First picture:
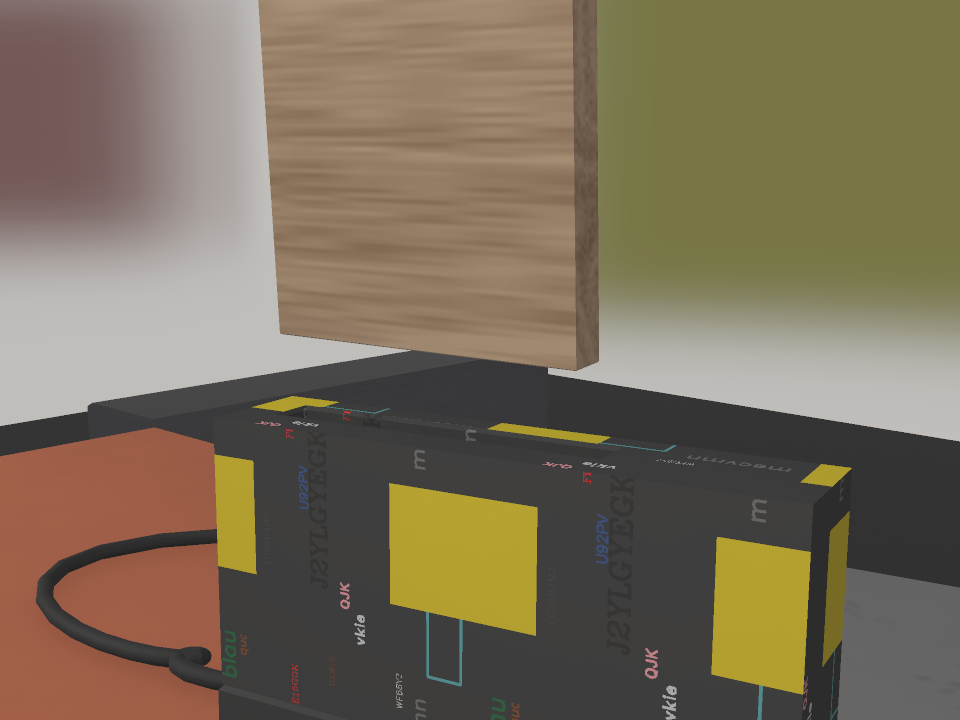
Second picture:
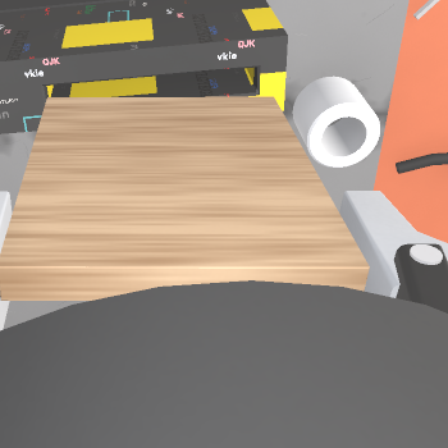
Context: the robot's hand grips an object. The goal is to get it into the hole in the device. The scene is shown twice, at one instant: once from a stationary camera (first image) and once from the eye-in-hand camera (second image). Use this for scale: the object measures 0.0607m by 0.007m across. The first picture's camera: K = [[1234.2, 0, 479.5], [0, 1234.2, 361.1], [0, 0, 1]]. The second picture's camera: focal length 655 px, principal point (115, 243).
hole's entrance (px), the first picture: (439, 429)
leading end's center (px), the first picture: (428, 347)
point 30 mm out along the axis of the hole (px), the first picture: (439, 250)
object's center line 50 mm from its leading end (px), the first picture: (416, 36)
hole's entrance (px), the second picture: (150, 90)
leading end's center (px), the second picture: (159, 109)
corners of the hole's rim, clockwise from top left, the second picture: (43, 86), (257, 68), (257, 93), (47, 111)
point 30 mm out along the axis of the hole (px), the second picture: (154, 136)
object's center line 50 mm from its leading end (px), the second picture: (170, 195)
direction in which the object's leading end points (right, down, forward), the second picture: [0.01, -0.53, 0.85]
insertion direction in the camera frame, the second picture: [0.01, -0.58, 0.81]
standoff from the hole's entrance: 14 mm
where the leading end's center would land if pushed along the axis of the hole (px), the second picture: (157, 89)
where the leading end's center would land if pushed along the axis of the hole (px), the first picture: (428, 428)
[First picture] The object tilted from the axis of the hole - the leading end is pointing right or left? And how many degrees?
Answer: right, 2°
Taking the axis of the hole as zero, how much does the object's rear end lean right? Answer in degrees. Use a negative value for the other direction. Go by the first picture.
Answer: -2
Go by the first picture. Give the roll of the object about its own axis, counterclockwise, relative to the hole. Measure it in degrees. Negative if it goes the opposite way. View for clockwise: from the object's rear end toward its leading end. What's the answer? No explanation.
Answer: -5
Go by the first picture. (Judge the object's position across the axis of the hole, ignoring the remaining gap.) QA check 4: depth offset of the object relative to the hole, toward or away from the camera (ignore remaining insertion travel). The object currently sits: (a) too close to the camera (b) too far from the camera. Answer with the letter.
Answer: b
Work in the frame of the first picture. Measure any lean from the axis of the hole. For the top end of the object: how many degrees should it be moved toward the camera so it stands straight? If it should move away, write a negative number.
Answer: -3°
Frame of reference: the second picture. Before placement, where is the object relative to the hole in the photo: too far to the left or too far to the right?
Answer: It's too far to the right.
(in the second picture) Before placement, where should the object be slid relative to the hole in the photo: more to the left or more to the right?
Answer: It should be slid more to the left.
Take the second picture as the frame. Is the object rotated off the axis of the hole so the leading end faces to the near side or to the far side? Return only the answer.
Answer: far side
